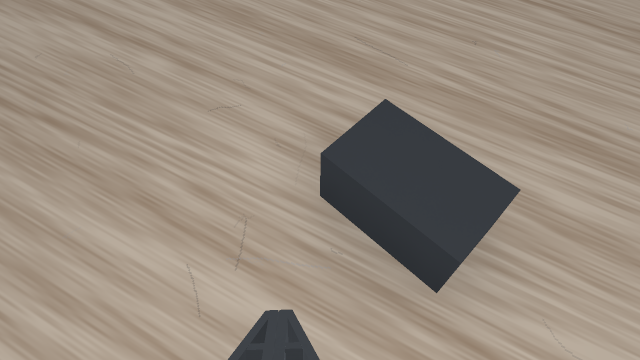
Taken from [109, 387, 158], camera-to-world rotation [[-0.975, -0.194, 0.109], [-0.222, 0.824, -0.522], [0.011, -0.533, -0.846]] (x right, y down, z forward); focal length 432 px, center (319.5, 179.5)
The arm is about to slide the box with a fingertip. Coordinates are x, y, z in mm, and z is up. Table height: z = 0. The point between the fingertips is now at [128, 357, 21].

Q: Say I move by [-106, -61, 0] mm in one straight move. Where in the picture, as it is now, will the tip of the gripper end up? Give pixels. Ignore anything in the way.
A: [611, 221]

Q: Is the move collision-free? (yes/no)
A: no

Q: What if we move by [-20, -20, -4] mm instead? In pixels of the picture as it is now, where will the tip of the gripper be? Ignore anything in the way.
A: [352, 279]
